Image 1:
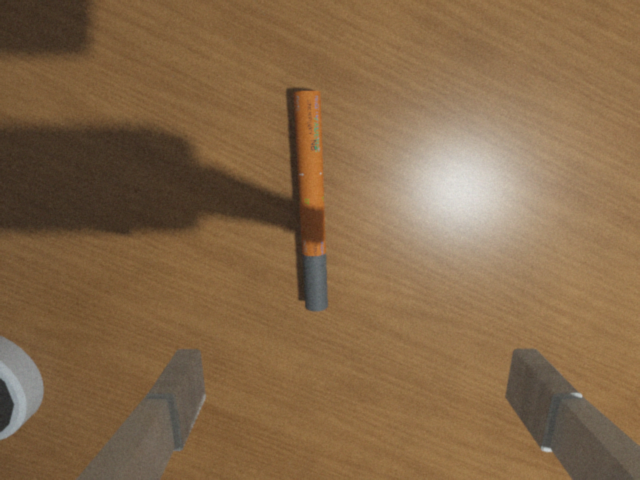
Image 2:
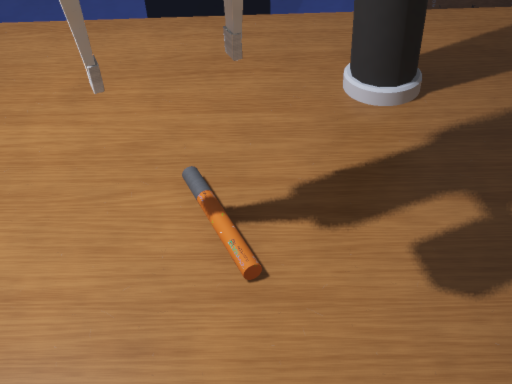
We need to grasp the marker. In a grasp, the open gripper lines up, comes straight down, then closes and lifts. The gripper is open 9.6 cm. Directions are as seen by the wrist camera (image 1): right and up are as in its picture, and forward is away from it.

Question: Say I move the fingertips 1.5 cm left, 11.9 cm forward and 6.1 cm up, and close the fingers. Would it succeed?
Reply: Yes

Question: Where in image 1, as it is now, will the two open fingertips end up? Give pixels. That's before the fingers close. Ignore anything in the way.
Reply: (239, 211) and (387, 210)

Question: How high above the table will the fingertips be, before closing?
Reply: 0.9 cm

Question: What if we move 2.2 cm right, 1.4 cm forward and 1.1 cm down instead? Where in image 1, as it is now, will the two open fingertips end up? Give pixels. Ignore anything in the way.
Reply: (279, 390) and (550, 390)

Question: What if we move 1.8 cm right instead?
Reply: (260, 373) and (565, 373)

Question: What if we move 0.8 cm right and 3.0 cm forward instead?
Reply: (247, 345) and (487, 345)

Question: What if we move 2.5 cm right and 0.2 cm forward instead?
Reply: (284, 371) and (583, 371)

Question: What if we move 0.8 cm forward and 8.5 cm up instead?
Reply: (211, 114) and (496, 112)

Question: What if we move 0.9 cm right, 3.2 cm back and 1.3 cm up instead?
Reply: (198, 371) and (623, 371)

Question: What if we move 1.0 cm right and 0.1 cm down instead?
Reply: (235, 377) and (539, 377)

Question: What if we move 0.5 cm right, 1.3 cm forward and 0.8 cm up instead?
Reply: (229, 336) and (502, 335)
